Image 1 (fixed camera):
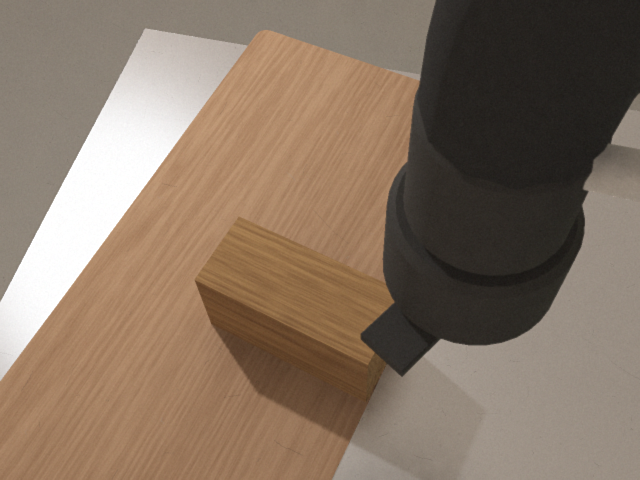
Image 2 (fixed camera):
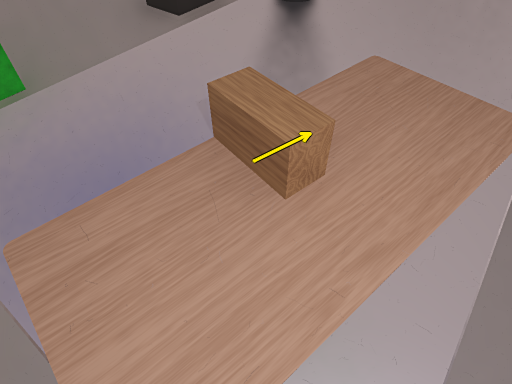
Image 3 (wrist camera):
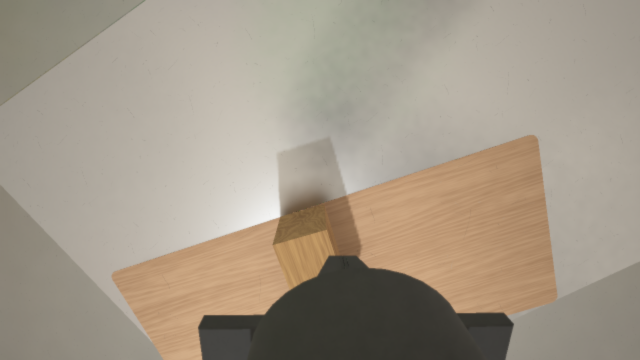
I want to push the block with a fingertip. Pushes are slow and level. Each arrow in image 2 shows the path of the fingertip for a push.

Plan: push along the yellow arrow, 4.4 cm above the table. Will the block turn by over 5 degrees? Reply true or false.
true

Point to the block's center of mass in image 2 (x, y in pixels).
[266, 129]
